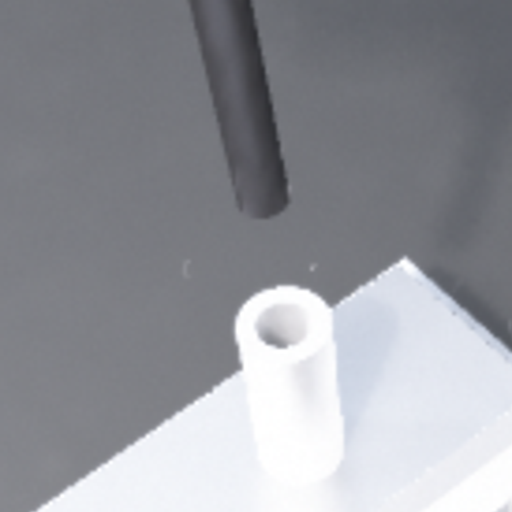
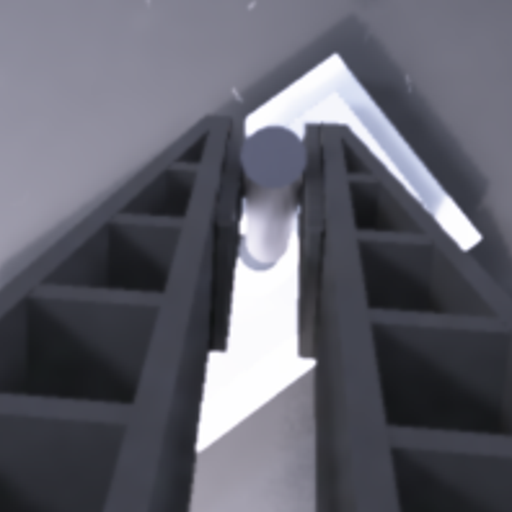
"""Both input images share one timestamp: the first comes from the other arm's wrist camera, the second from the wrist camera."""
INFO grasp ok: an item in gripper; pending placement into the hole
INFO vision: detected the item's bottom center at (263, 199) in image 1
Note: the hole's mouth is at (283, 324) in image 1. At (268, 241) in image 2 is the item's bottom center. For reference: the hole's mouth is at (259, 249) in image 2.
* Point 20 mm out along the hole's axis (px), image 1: (270, 236)
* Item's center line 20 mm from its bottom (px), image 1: (238, 83)
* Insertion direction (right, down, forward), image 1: [0.07, 0.47, 0.88]
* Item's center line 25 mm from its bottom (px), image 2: (270, 217)
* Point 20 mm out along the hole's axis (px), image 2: (266, 239)
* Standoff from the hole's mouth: 28.6 mm
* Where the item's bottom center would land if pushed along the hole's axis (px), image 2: (259, 255)
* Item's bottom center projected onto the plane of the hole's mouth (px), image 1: (282, 330)

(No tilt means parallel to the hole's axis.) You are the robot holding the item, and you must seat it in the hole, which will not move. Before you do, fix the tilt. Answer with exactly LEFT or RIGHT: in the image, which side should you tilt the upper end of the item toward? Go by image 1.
RIGHT

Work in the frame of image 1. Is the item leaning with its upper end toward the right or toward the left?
Its upper end is leaning toward the left.

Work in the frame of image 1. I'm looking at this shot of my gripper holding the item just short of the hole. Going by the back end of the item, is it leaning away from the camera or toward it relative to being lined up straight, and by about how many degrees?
Away from the camera, 3°

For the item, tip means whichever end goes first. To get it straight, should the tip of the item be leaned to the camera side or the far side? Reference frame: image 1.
Lean it 3° to the far side.

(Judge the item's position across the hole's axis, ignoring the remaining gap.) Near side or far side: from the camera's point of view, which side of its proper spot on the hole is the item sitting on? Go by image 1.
Near side

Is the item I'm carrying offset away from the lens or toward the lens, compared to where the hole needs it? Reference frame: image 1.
It's offset toward the lens.
